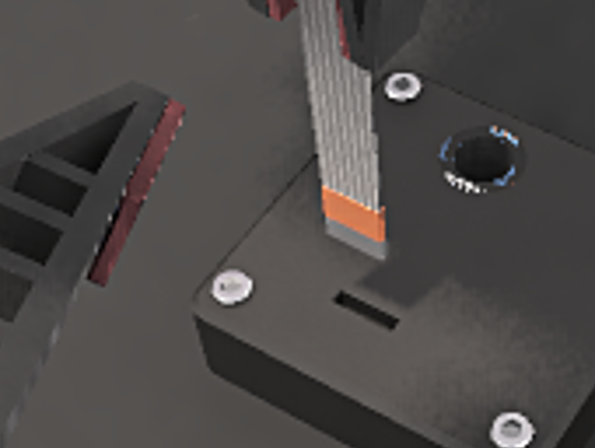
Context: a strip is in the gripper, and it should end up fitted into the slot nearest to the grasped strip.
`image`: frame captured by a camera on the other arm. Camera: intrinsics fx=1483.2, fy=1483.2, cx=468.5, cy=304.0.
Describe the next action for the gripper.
It's lined up and straight, so push it straight in.
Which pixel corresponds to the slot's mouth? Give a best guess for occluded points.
(366, 309)
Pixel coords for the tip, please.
(357, 244)
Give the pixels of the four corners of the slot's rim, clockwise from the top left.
(341, 288), (399, 318), (391, 329), (332, 300)
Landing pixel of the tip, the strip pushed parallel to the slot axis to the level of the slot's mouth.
(365, 310)
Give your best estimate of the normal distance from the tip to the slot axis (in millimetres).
0
